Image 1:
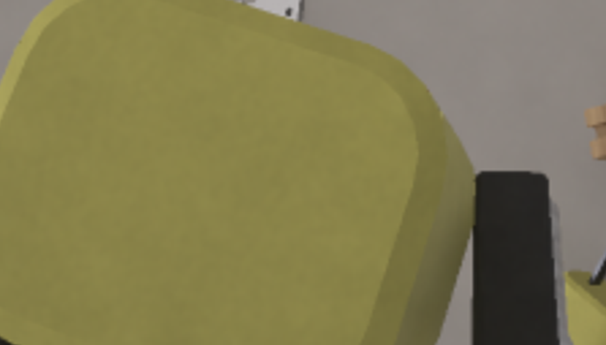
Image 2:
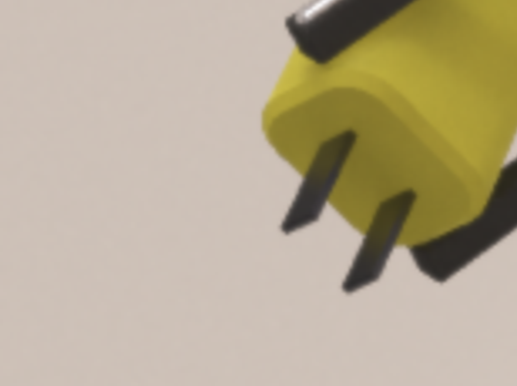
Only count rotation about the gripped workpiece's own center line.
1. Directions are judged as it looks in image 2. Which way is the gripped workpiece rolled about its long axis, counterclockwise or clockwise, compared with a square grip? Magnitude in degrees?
Counterclockwise, 17°

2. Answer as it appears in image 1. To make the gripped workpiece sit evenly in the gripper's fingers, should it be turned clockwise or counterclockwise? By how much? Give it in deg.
Counterclockwise, 17°

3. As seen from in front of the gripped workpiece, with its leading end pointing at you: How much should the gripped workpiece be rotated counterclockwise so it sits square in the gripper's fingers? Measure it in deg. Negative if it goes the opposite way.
-17

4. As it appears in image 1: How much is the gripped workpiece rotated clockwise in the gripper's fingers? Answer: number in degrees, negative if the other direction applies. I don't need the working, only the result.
17

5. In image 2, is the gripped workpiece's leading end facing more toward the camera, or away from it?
Toward
